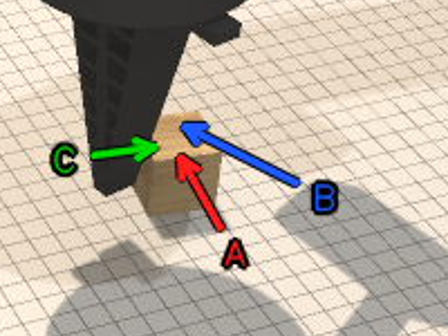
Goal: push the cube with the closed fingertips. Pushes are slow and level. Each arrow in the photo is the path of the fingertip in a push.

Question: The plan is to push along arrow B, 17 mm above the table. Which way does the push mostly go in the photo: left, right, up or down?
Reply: left

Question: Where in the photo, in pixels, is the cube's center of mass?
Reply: (173, 163)

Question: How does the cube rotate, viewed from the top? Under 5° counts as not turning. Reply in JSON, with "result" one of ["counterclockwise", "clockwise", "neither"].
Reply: {"result": "counterclockwise"}
